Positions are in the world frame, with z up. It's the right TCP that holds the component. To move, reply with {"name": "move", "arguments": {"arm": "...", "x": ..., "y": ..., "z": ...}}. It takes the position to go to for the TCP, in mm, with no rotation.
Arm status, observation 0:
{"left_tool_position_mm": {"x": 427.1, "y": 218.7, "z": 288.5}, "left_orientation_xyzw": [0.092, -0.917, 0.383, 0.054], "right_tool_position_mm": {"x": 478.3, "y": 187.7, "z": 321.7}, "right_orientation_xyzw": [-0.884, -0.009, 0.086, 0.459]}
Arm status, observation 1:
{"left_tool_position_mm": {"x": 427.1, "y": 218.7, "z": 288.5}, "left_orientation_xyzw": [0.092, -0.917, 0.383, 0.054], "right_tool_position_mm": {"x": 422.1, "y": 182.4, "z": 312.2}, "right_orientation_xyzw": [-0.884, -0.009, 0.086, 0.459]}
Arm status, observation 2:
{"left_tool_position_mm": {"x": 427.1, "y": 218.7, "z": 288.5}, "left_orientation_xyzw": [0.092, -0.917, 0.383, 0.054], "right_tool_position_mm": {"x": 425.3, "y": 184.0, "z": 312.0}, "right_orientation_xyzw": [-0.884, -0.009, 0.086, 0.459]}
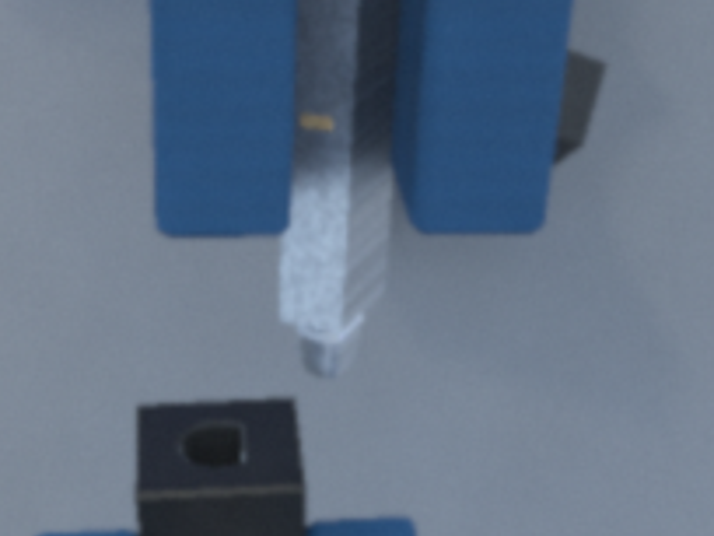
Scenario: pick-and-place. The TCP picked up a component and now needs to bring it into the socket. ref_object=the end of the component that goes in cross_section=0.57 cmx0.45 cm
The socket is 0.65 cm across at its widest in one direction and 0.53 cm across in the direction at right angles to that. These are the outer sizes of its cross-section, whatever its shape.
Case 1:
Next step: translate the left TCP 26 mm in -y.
{"name": "move", "arguments": {"arm": "left", "x": 427.1, "y": 192.7, "z": 288.5}}

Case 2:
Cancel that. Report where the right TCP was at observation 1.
{"x": 422.1, "y": 182.4, "z": 312.2}

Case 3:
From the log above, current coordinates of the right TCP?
{"x": 425.3, "y": 184.0, "z": 312.0}
